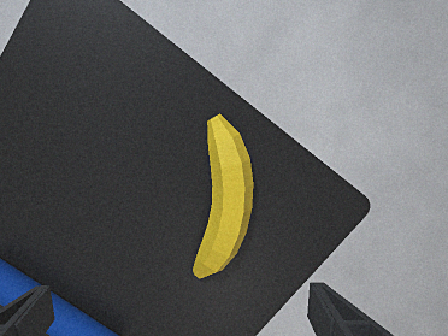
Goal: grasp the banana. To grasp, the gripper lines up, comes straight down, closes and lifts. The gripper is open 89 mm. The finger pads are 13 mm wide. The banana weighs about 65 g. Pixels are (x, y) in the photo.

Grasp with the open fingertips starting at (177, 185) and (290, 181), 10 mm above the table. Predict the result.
It's held firmly, and lifts cleanly.
